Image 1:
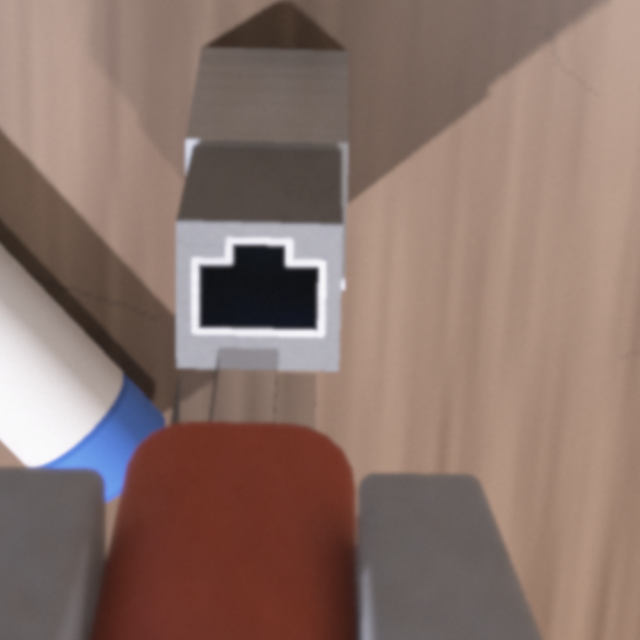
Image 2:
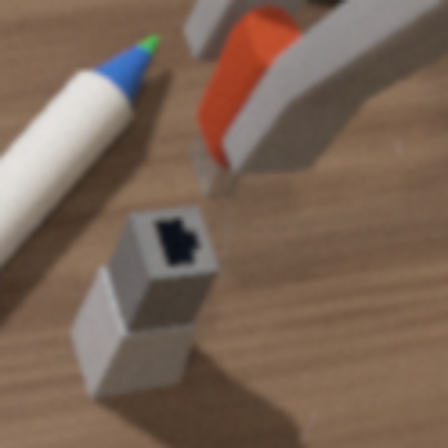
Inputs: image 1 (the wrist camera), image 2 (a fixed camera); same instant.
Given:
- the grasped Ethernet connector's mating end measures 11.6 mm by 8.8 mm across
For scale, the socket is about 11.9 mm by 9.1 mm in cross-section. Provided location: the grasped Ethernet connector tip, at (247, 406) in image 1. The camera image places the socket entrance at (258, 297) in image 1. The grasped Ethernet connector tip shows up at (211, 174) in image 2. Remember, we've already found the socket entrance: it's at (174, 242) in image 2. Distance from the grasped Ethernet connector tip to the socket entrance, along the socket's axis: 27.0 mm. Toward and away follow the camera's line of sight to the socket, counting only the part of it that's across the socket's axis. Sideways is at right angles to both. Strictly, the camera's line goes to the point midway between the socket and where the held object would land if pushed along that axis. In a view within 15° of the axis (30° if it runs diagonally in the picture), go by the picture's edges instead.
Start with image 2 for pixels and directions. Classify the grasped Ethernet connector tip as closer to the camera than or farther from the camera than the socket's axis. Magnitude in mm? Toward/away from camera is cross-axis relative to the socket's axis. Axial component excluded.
farther, 0.6 mm
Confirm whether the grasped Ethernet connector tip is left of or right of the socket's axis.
right
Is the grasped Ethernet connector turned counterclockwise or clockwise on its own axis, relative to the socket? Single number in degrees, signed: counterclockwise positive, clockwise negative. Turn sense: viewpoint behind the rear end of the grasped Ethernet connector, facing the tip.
0
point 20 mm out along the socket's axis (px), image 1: (250, 382)
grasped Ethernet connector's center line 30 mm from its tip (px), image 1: (230, 587)
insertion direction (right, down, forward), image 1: [-0.02, -0.34, 0.94]
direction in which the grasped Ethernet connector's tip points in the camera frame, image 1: [-0.02, -0.34, 0.94]
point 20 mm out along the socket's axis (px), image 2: (198, 192)
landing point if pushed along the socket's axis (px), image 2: (179, 241)
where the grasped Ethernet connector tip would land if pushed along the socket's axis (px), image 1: (259, 287)
